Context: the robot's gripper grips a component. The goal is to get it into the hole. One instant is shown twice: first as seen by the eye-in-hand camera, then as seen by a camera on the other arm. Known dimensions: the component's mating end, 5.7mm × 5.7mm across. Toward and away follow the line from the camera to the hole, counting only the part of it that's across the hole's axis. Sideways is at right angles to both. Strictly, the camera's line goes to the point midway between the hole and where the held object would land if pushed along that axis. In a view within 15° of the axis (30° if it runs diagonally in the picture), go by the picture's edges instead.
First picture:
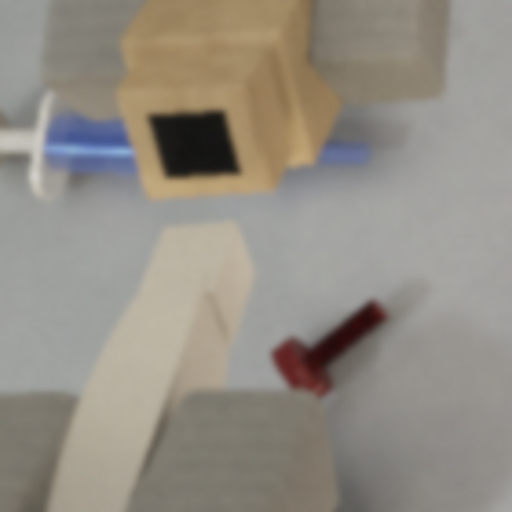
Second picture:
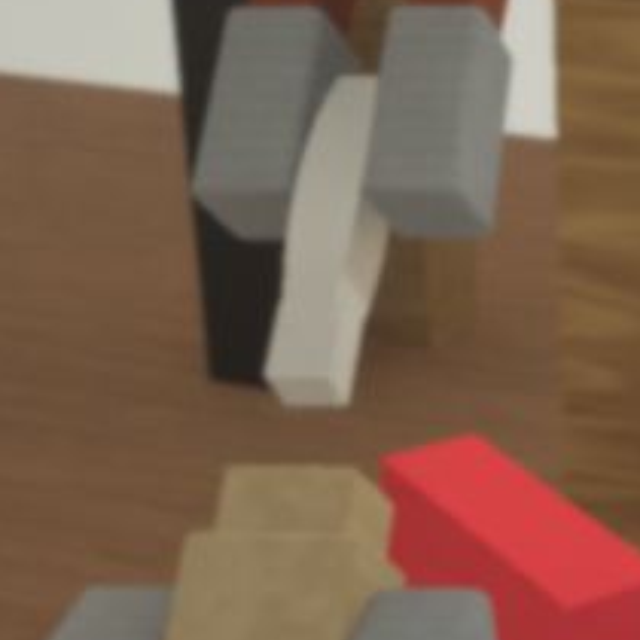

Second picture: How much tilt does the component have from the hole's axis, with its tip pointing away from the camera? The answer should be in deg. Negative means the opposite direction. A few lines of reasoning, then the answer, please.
Tip at (306, 391)
30 mm back along its center line: (359, 130)
If it were straight, that would be at (356, 108)
The difference has a component of 18.5 px away from the camera
At about 4.59 px/mm, that's 18.5 / 4.59 = 4.0 mm
Its rear end leans asin(4.0 / 30) = 8° that way, so its tip points towards the camera
=> -8
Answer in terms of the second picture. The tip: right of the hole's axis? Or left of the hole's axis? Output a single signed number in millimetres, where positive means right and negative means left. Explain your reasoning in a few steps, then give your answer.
Tip at (306, 391), hole at (313, 483)
Gap along the axis ≈ 9.9 mm
Pushed straight in, it lands at (288, 495)
Its miss has a component of 23.5 px left
Scale that way ≈ 12.24 px/mm
Offset = 23.5 / 12.24 = 1.9 mm
=> -1.9
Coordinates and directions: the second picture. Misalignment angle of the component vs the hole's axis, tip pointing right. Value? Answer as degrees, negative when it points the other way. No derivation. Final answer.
-1
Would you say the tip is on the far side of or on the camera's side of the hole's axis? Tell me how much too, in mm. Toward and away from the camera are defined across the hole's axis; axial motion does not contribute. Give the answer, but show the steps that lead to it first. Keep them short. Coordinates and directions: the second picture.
The second picture: tip at (306, 391), hole at (313, 483)
The first picture: tip at (210, 249), hole at (194, 144)
Let g be the gap along the axis, d the offset away from the second picture's camera, and s the offset to the right in the second picture
s ≈ -1.9 mm
In the second picture it looks 8.3 mm out along the axis: 0.96 g - 0.27 d = 8.3
In the first picture it looks 5.1 mm across the axis (right is positive): 0.85 d - 0.53 s = 5.1
Solving: g = 10.0 mm, d = 4.8 mm
=> far side, 4.8 mm
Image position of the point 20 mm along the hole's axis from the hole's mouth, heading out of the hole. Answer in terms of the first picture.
(109, 291)
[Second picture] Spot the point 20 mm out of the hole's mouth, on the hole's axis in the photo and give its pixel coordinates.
(349, 275)
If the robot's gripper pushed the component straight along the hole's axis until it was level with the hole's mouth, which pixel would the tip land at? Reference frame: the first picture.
(246, 179)
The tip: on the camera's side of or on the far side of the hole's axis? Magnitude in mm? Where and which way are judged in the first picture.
far side, 1.0 mm
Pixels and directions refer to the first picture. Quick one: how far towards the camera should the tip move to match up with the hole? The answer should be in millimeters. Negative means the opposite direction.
1.0
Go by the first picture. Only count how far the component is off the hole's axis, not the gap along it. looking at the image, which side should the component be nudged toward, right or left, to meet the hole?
left
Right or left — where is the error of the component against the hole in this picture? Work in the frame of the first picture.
Right
